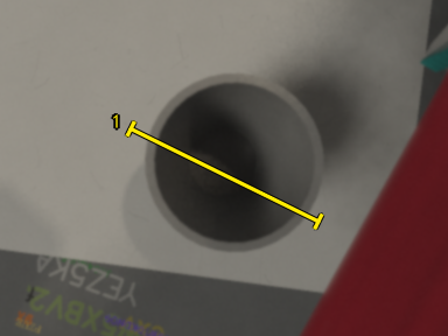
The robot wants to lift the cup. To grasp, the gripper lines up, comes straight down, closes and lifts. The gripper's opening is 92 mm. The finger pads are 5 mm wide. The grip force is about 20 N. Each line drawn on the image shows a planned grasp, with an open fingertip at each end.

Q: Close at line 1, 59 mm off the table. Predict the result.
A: It's held firmly, and lifts cleanly.
